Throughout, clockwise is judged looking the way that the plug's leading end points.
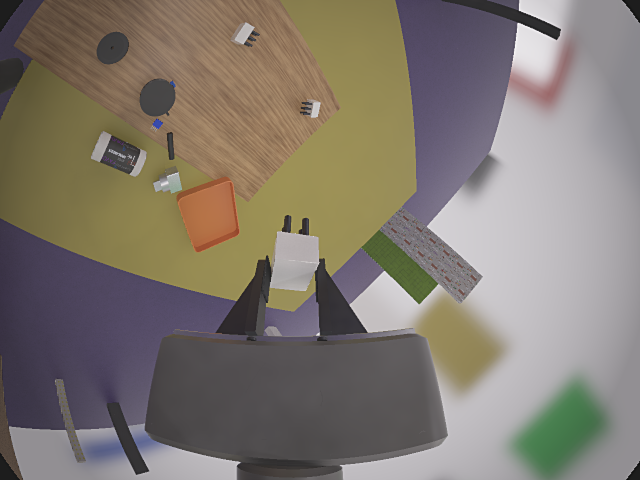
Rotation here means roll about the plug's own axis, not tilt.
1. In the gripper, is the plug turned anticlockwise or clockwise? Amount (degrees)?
15° clockwise
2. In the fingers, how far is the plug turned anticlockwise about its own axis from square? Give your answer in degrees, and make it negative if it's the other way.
-15
